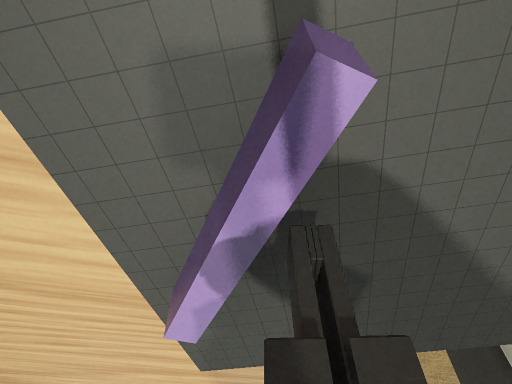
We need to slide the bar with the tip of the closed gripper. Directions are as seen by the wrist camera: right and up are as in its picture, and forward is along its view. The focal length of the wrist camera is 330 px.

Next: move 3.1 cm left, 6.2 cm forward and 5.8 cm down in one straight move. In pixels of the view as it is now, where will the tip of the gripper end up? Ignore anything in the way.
(238, 324)

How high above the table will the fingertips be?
1.2 cm

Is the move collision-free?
Yes

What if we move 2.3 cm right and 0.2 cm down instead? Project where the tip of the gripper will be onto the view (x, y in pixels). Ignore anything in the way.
(364, 247)
